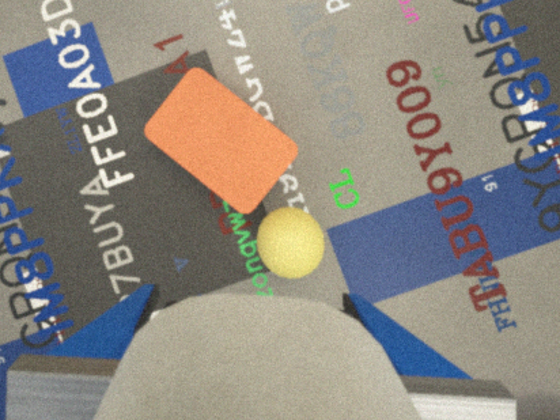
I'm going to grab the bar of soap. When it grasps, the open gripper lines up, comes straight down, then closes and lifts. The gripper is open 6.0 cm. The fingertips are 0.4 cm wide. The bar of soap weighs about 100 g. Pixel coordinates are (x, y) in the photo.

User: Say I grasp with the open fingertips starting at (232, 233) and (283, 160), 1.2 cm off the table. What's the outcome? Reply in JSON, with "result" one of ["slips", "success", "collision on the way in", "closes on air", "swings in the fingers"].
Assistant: {"result": "collision on the way in"}
